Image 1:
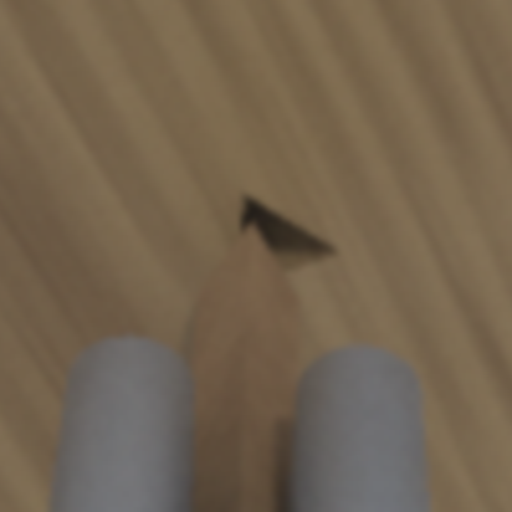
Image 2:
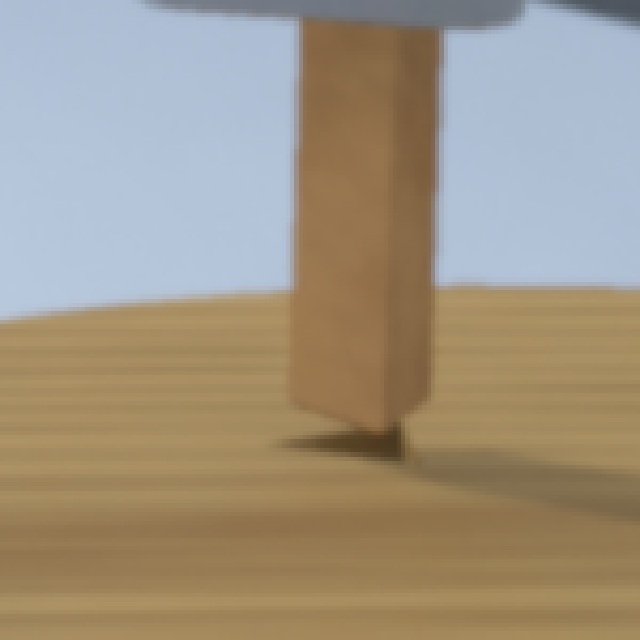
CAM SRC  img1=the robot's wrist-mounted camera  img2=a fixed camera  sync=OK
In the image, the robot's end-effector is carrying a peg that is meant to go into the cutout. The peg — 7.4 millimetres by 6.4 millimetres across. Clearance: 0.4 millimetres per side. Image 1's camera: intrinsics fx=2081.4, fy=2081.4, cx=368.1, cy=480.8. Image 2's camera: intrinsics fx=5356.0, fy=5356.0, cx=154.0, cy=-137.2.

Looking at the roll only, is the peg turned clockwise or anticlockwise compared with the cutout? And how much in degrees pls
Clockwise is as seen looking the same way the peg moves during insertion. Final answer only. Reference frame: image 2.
Clockwise, 27°

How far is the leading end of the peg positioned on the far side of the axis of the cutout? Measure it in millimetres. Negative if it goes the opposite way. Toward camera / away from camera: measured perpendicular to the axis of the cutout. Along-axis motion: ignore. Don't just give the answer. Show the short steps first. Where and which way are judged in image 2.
Image 2: leading end at [367, 416], cutout at [363, 443]
Image 1: leading end at [249, 269], cutout at [273, 246]
Let g be the gap along the axis, d the offset away from image 2's camera, and s the offset to the right in image 2
s ≈ 0.2 mm
In image 2 it looks 1.4 mm out along the axis: 0.97 g + 0.26 d = 1.4
In image 1 it looks -1.7 mm across the axis (right is positive): 0.95 d + 0.31 s = -1.7
Solving: g = 1.9 mm, d = -1.9 mm
Answer: -1.9
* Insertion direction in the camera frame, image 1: [-0.03, -0.64, 0.77]
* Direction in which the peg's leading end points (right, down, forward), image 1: [-0.02, -0.65, 0.76]
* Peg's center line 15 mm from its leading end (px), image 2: [376, 125]
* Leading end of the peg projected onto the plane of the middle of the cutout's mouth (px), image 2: [366, 453]
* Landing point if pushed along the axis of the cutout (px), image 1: [250, 254]

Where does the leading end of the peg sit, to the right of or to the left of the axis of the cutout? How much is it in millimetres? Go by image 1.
Left, 1.7 mm

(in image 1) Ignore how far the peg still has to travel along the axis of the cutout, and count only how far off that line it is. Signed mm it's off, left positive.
1.7 mm

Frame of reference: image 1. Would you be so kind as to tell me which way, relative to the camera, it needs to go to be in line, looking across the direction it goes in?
Toward the camera
